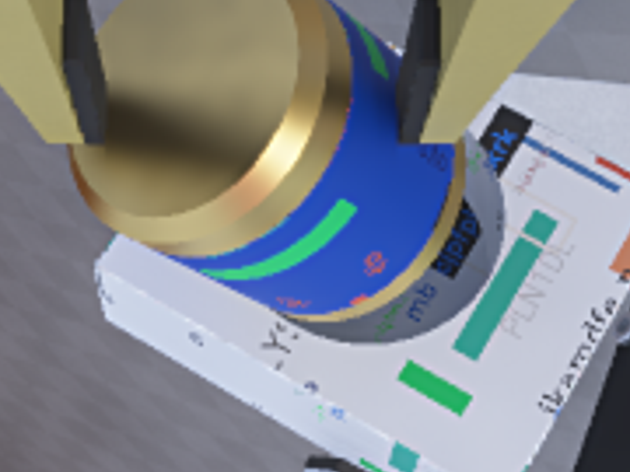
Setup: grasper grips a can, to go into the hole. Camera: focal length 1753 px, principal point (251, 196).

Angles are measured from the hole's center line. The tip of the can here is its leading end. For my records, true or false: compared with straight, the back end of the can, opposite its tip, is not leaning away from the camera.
True

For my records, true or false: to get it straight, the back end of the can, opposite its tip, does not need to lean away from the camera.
False

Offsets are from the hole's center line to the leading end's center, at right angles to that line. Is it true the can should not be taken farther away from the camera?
No
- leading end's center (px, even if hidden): (349, 192)
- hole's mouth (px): (364, 211)
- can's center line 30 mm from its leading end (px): (200, 98)
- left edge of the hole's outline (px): (226, 191)
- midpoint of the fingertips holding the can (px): (251, 115)
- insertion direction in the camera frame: [0.00, 0.39, 0.92]
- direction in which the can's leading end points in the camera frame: [0.54, 0.31, 0.78]
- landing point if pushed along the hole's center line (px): (345, 220)
